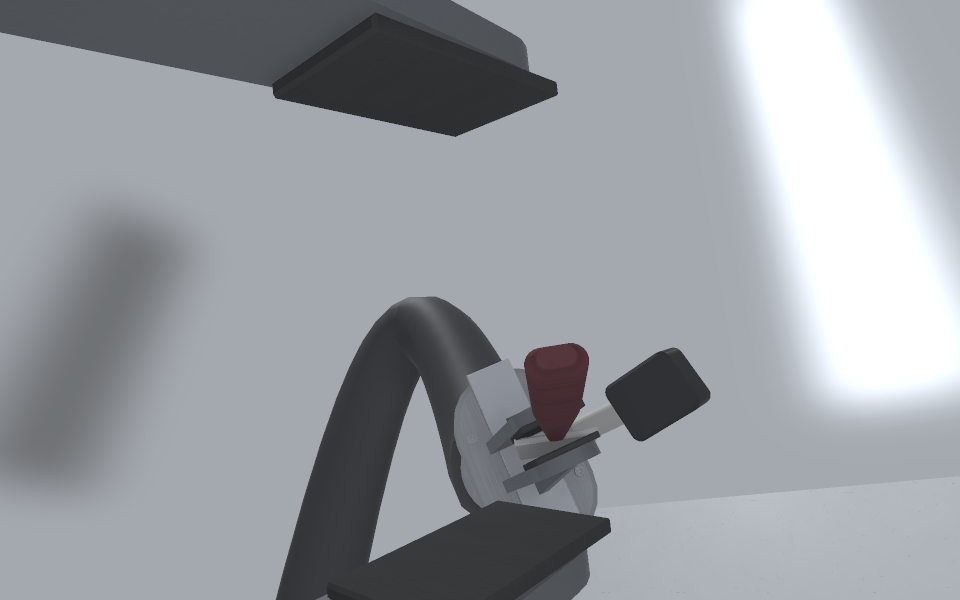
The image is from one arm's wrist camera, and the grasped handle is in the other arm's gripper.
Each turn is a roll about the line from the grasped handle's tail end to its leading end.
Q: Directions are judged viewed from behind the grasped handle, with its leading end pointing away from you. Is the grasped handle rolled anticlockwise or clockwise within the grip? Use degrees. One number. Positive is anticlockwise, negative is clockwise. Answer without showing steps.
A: +16
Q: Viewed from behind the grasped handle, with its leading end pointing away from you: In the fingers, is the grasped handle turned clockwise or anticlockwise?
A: anticlockwise
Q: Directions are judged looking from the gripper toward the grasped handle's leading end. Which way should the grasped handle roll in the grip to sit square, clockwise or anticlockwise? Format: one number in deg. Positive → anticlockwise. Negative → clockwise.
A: -16
